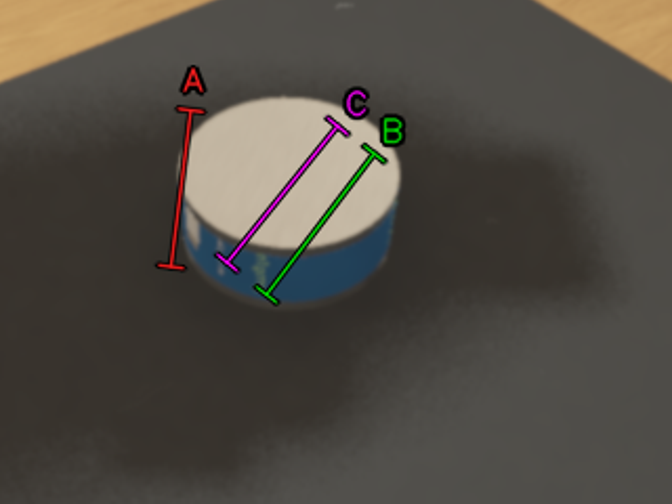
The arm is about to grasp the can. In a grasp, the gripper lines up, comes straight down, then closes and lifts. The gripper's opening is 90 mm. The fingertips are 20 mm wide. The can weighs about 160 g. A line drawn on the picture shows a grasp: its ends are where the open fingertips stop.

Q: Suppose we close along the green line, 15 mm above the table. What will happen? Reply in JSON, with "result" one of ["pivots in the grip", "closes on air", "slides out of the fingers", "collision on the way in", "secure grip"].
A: {"result": "secure grip"}
